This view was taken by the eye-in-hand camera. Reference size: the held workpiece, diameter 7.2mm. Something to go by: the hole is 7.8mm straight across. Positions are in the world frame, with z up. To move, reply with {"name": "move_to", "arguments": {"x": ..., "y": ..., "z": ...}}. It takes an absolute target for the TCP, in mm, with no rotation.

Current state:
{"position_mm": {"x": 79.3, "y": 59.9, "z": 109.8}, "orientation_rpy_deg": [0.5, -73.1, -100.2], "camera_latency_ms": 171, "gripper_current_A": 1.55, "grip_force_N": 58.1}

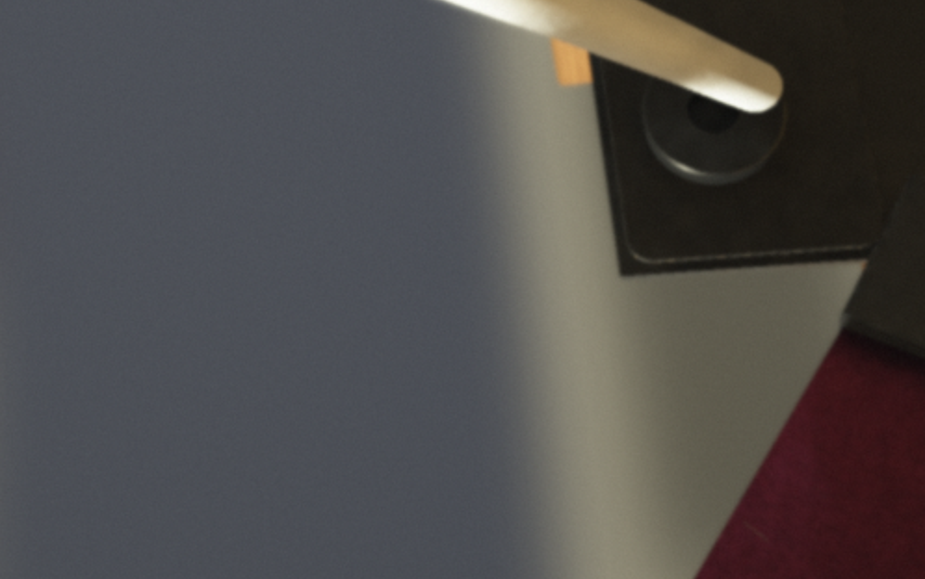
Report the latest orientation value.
[0.5, -73.1, -100.2]
